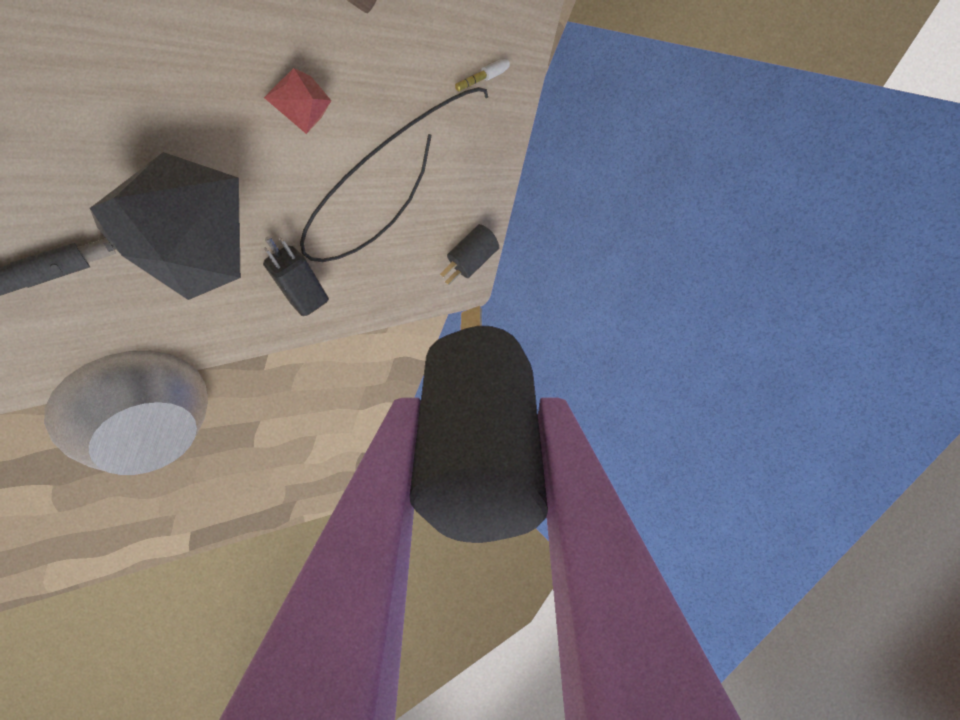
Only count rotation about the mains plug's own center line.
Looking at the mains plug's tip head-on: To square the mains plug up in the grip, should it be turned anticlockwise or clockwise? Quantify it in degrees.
25° anticlockwise

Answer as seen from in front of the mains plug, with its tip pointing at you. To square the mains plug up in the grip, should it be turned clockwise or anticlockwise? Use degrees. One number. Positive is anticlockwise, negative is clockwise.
25

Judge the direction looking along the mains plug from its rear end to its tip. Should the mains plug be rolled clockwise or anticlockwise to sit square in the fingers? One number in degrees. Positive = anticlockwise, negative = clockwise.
-25

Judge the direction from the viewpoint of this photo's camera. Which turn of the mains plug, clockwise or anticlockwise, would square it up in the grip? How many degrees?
25° clockwise
